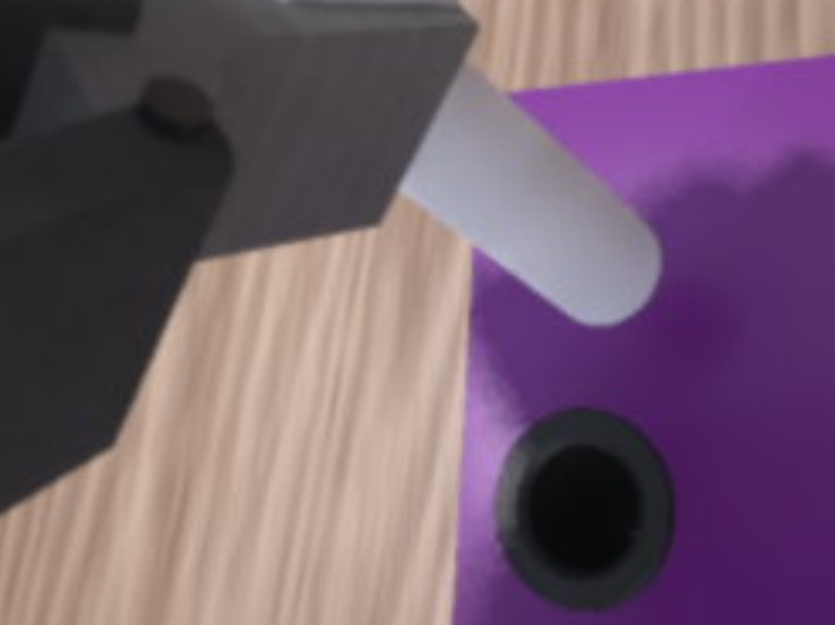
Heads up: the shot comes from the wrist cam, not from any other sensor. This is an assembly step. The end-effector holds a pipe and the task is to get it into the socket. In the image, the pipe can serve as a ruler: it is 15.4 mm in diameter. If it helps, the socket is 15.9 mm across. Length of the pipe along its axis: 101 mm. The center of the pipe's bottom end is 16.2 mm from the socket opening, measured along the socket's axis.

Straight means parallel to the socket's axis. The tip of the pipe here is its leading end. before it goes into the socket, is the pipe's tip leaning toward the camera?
yes
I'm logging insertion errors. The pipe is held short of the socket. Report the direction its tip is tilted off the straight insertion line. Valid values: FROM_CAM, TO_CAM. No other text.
TO_CAM
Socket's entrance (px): [579, 505]
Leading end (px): [604, 266]
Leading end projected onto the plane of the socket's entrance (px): [646, 297]
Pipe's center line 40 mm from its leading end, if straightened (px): [469, 167]
